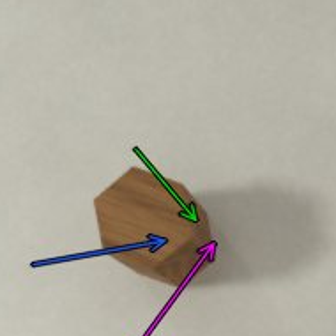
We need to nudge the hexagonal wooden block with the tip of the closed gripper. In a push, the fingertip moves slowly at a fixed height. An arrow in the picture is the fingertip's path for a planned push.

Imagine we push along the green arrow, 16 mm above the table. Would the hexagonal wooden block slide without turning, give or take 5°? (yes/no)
no
